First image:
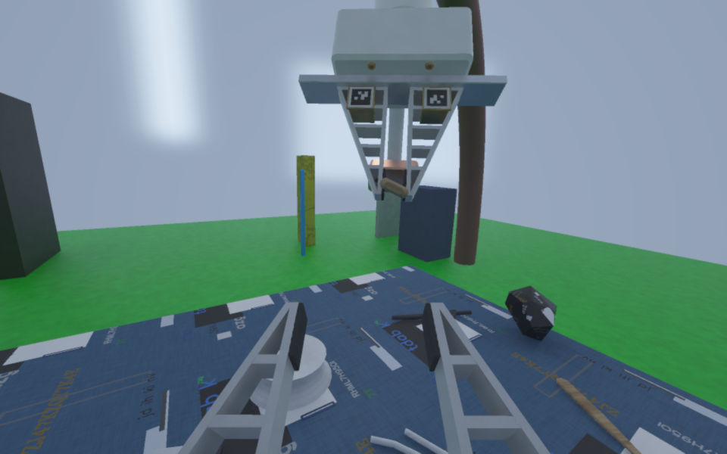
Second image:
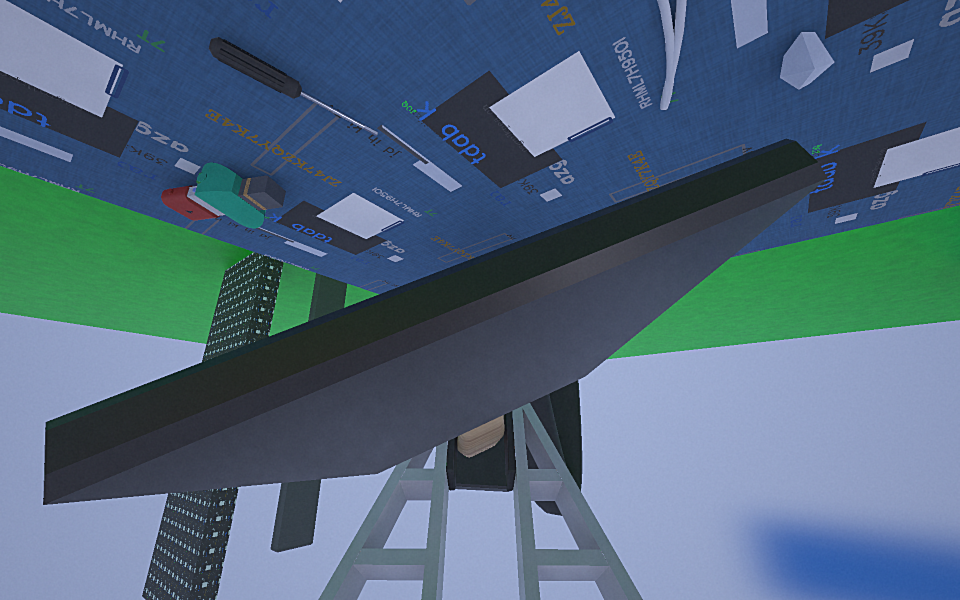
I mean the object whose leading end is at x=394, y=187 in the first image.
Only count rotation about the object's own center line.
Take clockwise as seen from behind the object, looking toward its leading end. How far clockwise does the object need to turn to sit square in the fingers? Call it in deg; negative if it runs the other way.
24.2
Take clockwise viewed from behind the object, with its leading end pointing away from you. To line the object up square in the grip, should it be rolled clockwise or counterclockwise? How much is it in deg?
clockwise, 24.2°
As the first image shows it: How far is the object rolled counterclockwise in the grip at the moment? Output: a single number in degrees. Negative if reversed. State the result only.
-24.2
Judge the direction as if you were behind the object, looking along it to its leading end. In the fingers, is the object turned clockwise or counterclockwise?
counterclockwise
